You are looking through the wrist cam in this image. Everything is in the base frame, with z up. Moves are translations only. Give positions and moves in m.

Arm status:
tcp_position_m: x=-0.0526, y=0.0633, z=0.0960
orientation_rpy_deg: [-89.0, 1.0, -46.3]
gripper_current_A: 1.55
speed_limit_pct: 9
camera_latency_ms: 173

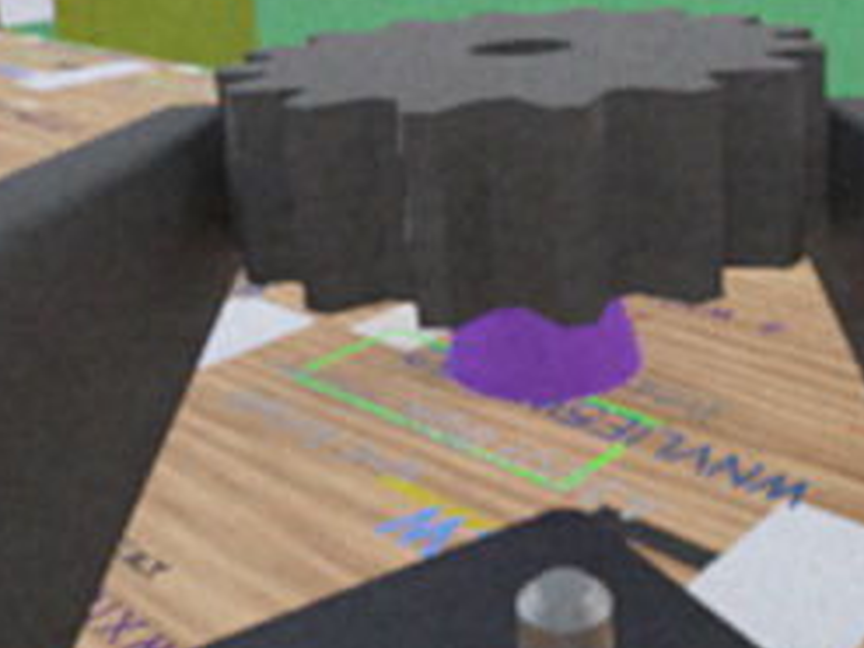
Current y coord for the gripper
0.0633
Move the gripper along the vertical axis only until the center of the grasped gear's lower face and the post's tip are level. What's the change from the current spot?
x=0.0000, y=0.0000, z=-0.0395
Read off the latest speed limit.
9%
